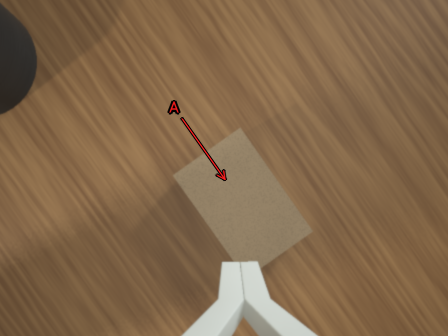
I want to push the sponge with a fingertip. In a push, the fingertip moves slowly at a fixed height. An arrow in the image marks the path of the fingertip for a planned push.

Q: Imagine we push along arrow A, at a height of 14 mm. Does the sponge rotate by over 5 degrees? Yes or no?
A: No

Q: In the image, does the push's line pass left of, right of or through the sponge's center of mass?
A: Through it

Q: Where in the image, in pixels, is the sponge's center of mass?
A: (241, 203)

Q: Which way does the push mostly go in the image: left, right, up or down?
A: down

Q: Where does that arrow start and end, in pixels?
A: From (182, 118) to (224, 179)
